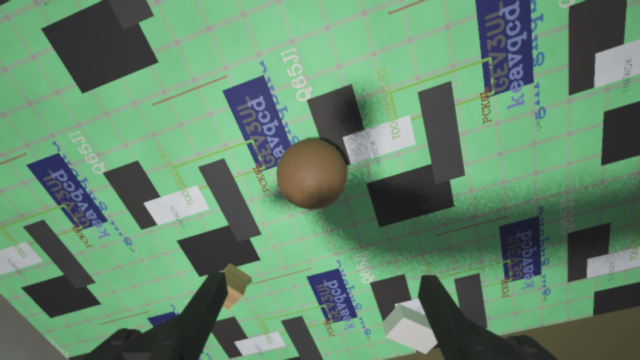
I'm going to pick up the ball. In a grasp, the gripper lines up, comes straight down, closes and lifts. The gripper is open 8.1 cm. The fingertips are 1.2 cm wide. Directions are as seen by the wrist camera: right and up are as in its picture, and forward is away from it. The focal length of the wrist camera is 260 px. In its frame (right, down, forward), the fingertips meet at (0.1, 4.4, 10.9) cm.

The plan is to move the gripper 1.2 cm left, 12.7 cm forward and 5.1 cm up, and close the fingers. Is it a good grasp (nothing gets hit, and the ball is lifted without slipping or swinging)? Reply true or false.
true
